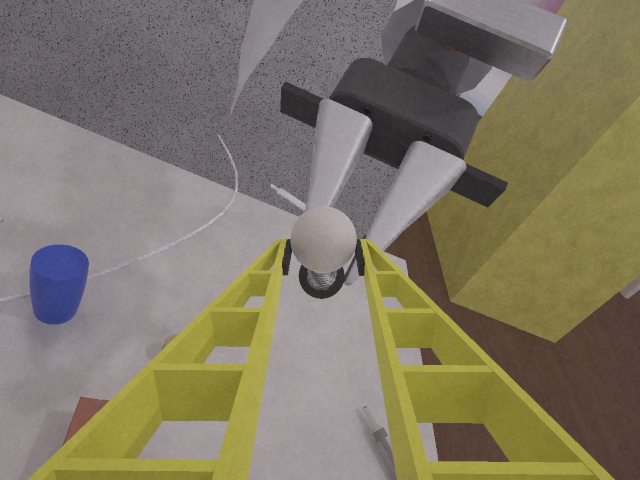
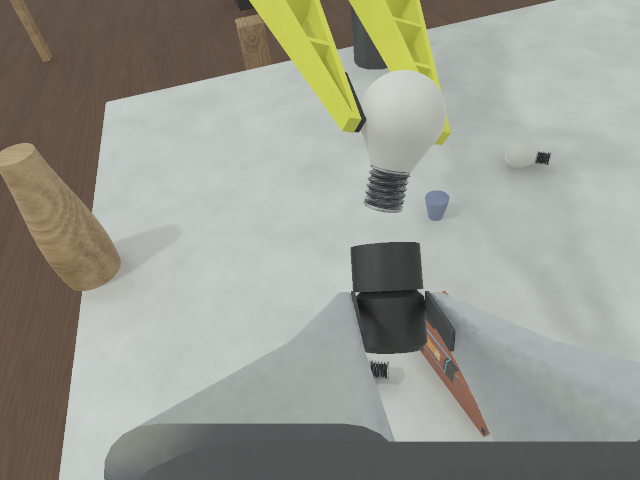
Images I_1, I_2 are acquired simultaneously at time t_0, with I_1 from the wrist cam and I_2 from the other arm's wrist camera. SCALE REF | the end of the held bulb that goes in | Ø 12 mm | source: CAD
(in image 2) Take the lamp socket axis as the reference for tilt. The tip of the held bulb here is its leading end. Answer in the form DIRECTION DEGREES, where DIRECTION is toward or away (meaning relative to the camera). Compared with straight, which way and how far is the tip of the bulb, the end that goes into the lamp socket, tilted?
away 24.7
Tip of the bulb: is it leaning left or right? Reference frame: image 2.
Left.
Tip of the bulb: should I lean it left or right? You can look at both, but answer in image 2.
Right.
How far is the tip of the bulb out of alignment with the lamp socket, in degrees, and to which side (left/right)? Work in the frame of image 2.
15.1 degrees, left
